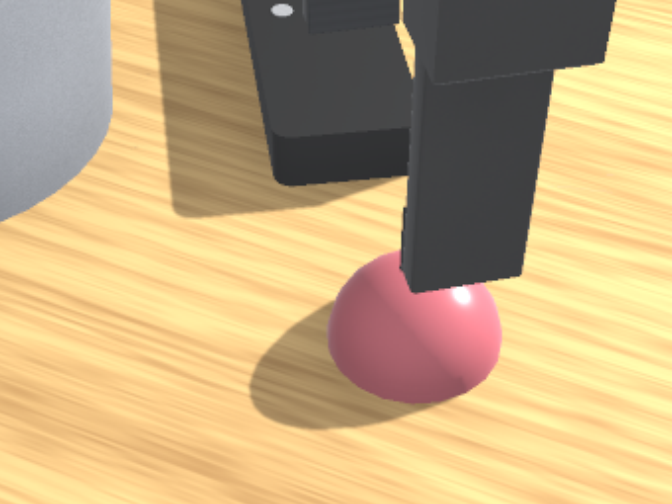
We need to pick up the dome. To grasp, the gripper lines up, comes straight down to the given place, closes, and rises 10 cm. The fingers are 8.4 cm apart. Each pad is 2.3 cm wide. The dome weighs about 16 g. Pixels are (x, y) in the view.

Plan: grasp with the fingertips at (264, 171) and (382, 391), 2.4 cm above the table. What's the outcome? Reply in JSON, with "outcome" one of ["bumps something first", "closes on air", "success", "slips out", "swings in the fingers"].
{"outcome": "closes on air"}
